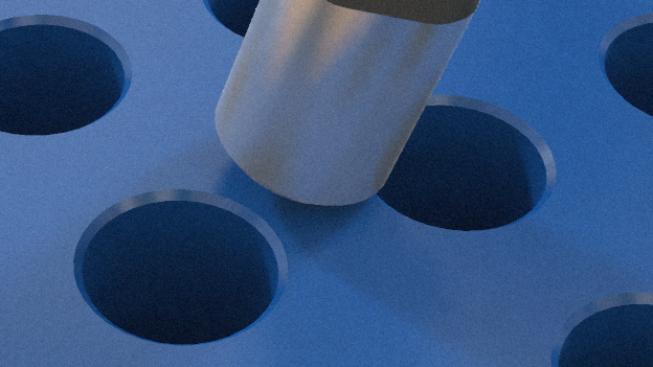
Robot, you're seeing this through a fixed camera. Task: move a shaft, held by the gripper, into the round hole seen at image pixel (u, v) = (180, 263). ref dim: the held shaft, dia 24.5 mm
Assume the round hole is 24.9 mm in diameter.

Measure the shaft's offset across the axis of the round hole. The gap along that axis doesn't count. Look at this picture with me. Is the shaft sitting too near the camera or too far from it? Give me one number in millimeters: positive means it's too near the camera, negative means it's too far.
-20 mm
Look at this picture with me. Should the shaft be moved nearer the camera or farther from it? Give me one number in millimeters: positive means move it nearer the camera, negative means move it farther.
+20 mm
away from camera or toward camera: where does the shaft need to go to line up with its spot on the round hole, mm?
toward camera, 20 mm
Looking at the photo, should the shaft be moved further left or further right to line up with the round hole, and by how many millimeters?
Further left, 14 mm
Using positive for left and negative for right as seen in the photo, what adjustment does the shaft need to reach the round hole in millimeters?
+14 mm
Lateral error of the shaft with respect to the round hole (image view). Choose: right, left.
Right
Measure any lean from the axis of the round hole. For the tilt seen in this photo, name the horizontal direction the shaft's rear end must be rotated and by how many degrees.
Left, 15°
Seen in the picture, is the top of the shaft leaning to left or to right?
right
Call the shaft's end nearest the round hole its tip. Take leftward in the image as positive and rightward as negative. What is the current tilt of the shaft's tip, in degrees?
15°
